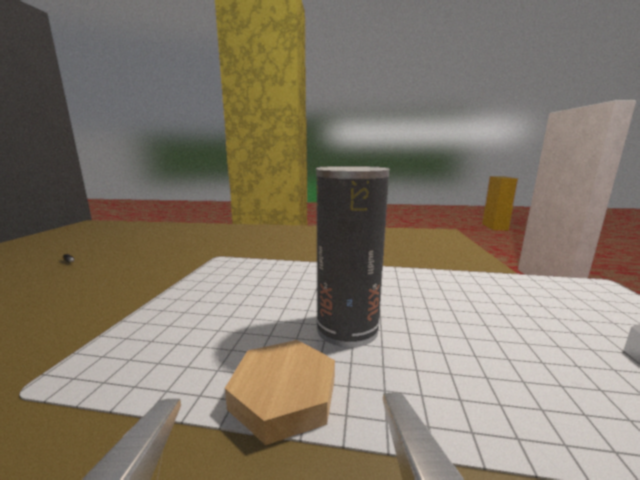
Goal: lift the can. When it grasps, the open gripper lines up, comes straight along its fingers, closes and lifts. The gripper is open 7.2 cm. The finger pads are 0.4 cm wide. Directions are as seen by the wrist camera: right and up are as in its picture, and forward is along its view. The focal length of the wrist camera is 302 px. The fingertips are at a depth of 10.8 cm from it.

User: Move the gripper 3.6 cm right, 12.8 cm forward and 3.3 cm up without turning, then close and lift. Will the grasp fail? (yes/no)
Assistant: no
